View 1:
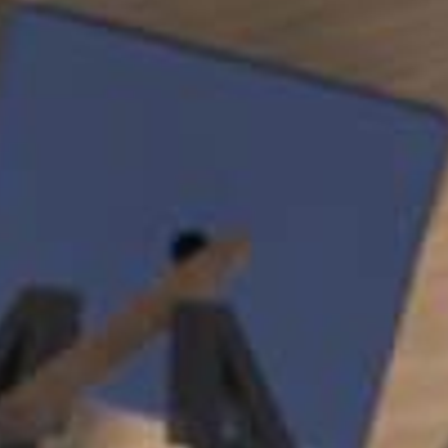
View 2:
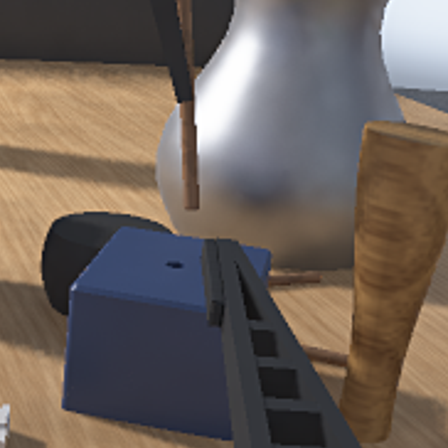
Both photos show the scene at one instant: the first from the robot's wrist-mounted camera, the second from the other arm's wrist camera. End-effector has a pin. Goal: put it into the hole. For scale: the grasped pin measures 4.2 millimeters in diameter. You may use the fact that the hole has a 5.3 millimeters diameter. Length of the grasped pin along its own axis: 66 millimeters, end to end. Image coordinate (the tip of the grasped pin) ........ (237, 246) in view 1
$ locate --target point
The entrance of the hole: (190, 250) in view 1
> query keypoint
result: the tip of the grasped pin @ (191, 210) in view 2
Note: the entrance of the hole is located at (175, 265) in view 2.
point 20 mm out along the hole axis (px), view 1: (195, 268)
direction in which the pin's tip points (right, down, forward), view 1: [0.29, -0.26, 0.92]
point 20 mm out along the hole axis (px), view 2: (183, 195)
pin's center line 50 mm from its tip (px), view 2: (184, 27)
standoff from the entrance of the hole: 18 mm
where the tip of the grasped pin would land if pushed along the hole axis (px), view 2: (184, 271)
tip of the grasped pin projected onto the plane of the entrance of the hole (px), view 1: (230, 232)
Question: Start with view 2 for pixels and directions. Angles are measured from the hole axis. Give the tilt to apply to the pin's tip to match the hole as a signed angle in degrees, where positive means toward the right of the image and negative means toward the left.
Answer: -8.8°
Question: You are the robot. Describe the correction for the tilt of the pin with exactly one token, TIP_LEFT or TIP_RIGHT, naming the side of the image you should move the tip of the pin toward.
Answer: TIP_LEFT
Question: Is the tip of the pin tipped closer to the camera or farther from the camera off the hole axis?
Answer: closer
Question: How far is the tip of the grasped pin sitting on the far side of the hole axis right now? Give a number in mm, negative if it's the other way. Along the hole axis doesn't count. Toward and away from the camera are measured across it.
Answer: -5
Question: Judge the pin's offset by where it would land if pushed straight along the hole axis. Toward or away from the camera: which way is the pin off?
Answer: Toward the camera
